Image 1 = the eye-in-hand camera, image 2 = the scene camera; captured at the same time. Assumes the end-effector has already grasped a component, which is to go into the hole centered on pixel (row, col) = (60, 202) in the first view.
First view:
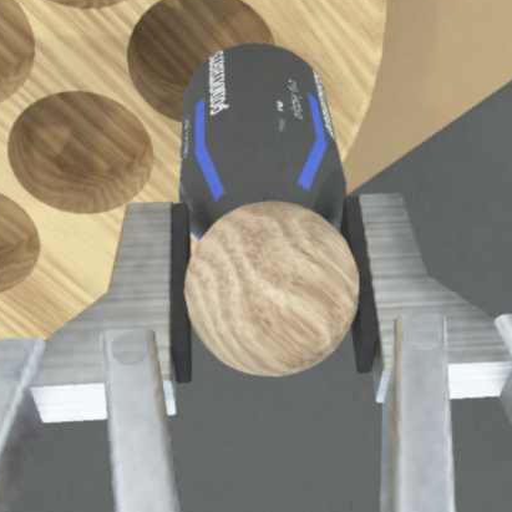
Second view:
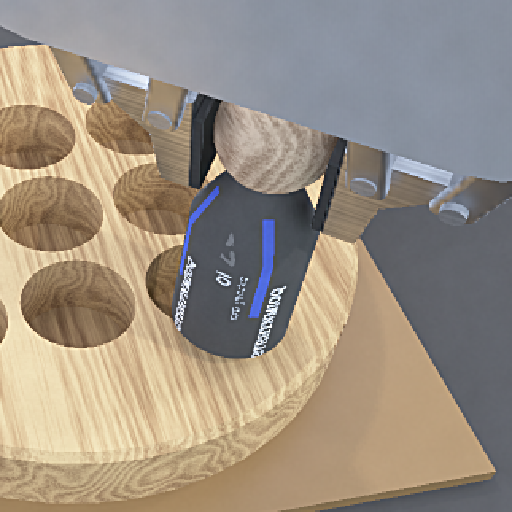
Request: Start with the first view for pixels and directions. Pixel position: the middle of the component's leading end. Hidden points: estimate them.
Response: [255, 108]

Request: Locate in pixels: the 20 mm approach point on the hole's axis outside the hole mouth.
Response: [202, 110]

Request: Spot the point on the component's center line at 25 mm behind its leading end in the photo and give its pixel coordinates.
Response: [261, 178]

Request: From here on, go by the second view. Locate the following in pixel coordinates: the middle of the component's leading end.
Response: [229, 313]

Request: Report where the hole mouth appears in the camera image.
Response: [202, 284]

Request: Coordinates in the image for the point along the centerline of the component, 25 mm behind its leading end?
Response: [249, 237]

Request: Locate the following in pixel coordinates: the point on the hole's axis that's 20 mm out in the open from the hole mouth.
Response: [215, 225]

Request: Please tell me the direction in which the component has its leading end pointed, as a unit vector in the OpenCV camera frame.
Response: [-0.02, 0.64, 0.77]

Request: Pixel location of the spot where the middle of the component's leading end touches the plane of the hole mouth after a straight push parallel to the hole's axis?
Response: [226, 322]

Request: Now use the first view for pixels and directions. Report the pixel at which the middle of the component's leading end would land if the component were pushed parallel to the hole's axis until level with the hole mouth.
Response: [254, 100]

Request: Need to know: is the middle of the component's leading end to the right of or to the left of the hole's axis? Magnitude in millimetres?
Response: 9.2 mm right

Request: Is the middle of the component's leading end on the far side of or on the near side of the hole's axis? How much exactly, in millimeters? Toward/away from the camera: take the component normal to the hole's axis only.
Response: 8.7 mm to the far side
